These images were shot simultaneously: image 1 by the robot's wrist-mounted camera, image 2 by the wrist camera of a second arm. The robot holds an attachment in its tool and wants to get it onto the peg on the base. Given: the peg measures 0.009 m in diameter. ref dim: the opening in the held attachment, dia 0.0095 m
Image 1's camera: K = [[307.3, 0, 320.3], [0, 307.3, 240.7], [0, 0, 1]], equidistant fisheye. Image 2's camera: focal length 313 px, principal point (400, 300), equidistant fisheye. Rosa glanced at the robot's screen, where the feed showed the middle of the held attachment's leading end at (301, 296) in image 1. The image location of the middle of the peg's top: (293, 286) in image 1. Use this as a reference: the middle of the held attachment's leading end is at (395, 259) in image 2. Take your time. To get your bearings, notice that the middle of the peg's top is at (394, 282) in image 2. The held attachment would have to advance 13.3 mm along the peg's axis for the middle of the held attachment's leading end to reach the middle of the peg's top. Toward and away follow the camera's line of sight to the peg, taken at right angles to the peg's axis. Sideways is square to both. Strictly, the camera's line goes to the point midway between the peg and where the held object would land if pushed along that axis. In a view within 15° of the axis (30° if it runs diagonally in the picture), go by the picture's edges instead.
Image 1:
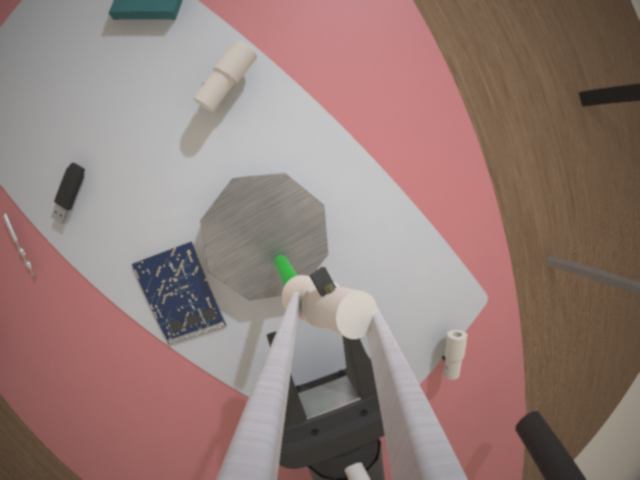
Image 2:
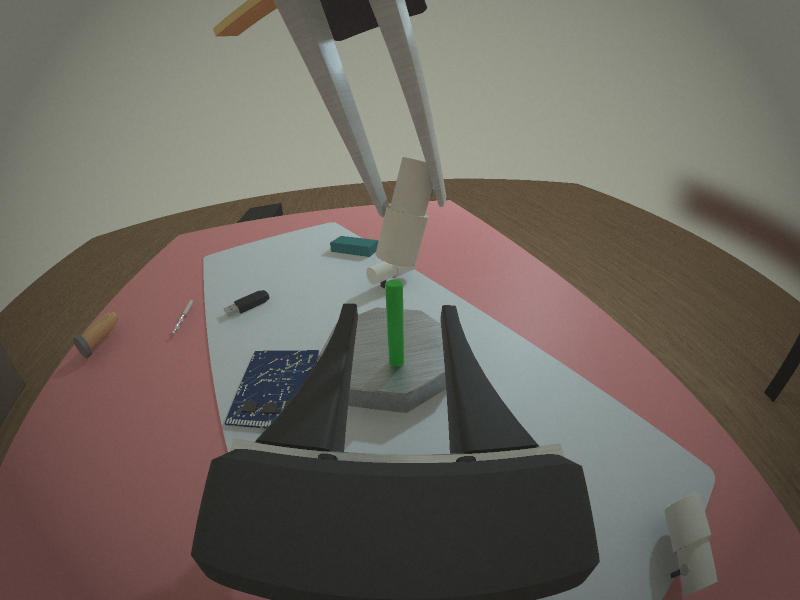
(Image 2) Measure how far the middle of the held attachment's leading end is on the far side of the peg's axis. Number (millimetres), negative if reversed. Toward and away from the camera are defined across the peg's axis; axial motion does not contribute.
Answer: -0.8

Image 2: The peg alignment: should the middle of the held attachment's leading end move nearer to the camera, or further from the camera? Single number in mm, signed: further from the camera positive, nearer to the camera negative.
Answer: 0.8

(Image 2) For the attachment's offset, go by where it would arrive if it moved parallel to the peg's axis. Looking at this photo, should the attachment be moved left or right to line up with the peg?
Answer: It should be moved left.

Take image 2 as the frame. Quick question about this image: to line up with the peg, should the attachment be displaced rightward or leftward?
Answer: It should be displaced leftward.

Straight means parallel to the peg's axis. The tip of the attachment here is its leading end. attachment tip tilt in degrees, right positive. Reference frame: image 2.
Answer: -15

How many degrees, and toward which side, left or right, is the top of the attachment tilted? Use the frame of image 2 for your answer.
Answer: 15 degrees, right

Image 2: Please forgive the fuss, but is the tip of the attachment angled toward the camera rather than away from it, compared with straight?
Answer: Yes

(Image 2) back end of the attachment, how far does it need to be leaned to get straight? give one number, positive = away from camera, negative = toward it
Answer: -7°
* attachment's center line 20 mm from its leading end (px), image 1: (320, 302)
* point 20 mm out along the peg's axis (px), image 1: (301, 300)
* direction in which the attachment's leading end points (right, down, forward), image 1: [-0.45, 0.02, 0.89]
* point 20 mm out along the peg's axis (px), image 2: (392, 245)
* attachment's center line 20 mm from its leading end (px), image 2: (405, 218)
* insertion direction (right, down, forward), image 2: [0.02, 0.85, 0.52]
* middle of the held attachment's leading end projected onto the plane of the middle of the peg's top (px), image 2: (396, 283)
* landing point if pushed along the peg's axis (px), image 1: (296, 287)
